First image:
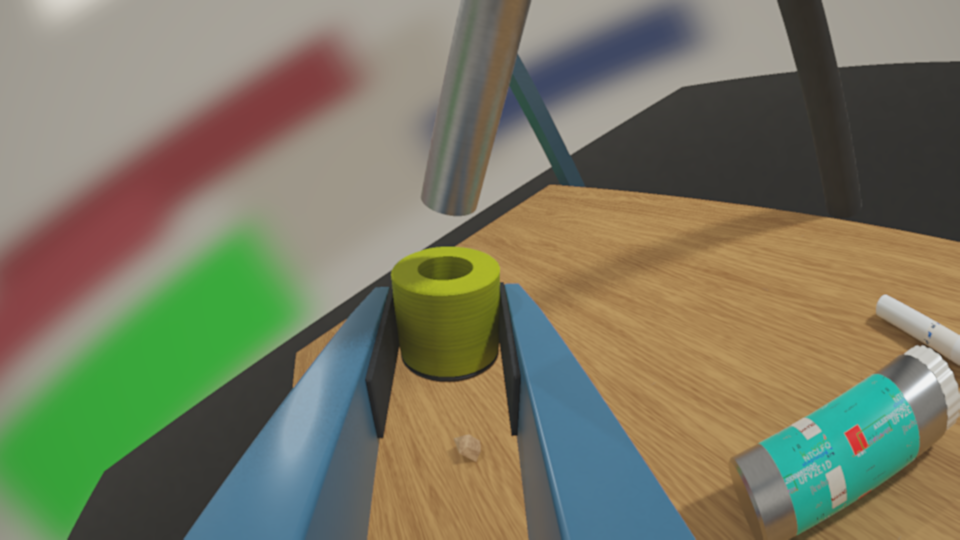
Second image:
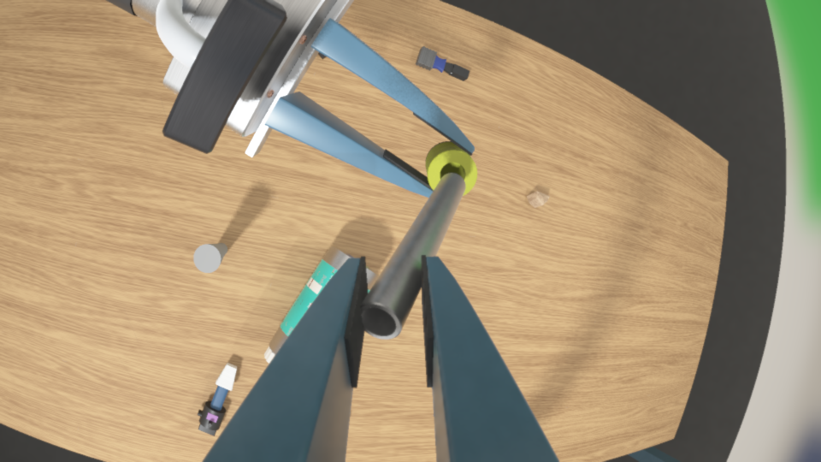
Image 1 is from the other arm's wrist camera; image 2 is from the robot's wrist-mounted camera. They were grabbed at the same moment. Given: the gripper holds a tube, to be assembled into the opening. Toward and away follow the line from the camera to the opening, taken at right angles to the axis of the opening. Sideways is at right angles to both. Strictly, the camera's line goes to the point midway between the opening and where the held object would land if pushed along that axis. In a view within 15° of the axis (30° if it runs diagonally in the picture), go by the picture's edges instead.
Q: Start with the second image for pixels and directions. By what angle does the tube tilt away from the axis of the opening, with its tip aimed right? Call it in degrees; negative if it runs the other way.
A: 17
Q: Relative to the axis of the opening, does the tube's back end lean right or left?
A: Left
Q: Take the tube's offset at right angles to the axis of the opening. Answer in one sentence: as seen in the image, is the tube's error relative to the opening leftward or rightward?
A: Its error is leftward.
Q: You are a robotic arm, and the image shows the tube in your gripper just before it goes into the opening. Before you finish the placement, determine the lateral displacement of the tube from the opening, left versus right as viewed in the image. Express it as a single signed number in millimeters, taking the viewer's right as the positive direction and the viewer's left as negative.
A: -2 mm
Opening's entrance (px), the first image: (445, 267)
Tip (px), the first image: (449, 200)
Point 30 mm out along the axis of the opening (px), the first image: (440, 153)
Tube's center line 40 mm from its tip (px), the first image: (486, 37)
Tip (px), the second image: (452, 185)
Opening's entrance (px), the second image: (452, 174)
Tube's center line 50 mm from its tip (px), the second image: (429, 229)
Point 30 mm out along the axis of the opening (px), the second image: (459, 191)
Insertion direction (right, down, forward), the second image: [0.00, -0.40, 0.92]
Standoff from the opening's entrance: 19 mm
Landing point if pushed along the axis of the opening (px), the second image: (448, 175)
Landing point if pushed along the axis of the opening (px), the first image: (451, 270)
